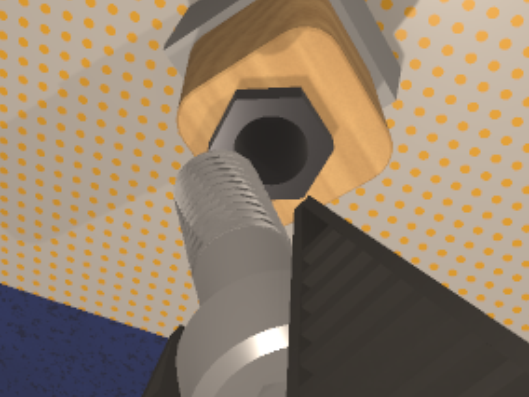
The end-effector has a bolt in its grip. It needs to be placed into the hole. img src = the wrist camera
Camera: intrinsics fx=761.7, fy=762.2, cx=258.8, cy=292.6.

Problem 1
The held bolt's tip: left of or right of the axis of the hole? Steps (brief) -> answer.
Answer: Tip at [216, 189], hole at [270, 151]
Gap along the axis ≈ 42.2 mm
Pushed straight in, it lands at [223, 113]
Its miss has a component of 48.1 px left
Scale that way ≈ 3.68 px/mm
Offset = 48.1 / 3.68 = 13.1 mm
Final answer: Left
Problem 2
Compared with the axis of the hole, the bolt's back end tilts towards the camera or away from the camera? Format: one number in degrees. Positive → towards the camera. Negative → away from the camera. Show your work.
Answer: Tip at [216, 189]
50 mm back along its center line: [260, 313]
If it were straight, that would be at [203, 332]
The difference has a component of 16.0 px towards the camera
At about 4.62 px/mm, that's 16.0 / 4.62 = 3.5 mm
Its back end leans asin(3.5 / 50) = 4° that way, so its tip points away from the camera
Final answer: +4
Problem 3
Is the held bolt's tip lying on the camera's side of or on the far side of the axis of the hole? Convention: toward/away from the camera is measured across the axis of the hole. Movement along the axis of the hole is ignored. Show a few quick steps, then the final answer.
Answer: Tip at [216, 189], hole at [270, 151]
Gap along the axis ≈ 42.2 mm
Pushed straight in, it lands at [223, 113]
Its miss has a component of 36.7 px towards the camera
Scale that way ≈ 3.42 px/mm
Offset = 36.7 / 3.42 = 10.7 mm
Final answer: Camera's side
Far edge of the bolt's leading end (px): [217, 225]
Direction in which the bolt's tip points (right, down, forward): [-0.19, -0.53, 0.83]
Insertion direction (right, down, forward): [0.00, -0.59, 0.80]
